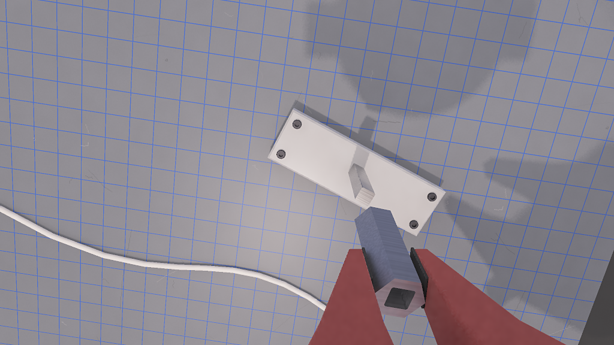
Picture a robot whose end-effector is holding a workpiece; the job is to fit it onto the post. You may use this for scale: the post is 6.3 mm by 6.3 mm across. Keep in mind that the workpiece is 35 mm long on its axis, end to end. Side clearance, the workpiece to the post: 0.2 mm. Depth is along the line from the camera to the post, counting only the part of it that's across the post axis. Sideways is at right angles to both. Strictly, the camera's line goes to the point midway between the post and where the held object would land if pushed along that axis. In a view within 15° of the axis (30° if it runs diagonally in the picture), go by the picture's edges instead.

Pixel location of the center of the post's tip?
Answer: [365, 196]

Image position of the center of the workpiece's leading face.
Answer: [374, 223]

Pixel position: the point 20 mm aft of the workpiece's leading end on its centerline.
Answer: [386, 260]

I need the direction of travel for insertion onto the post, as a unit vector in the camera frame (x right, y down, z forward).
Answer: [0.04, -0.24, 0.97]

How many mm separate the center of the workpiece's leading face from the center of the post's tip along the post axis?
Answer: 28.4 mm

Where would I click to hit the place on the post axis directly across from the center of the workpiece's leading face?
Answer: [374, 222]

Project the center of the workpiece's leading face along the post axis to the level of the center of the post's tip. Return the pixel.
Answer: [365, 196]

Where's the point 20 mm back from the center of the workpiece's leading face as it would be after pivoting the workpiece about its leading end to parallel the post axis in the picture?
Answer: [383, 248]

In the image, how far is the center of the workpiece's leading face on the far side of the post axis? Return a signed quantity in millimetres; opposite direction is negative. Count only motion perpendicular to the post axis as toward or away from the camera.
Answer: 0.1

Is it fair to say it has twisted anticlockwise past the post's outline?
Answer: Yes

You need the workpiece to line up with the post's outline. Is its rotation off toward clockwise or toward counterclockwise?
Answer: It's off toward counterclockwise.

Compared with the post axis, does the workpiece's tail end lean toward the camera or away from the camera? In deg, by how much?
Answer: 12° away

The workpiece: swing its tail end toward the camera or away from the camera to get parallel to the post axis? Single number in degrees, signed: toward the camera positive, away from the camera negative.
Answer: 12
